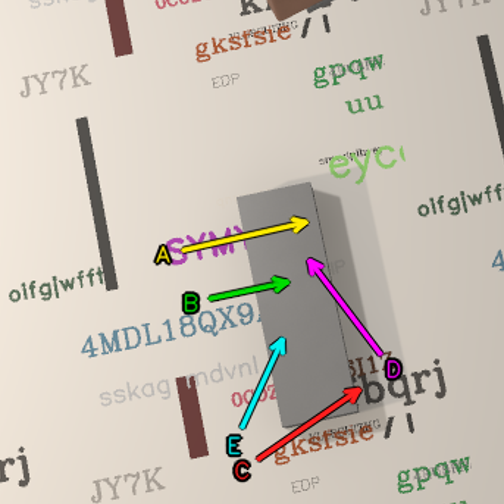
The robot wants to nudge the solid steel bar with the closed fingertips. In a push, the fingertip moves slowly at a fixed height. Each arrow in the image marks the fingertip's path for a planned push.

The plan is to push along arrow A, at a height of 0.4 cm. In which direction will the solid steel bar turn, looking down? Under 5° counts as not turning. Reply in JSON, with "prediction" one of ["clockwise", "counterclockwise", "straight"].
{"prediction": "clockwise"}
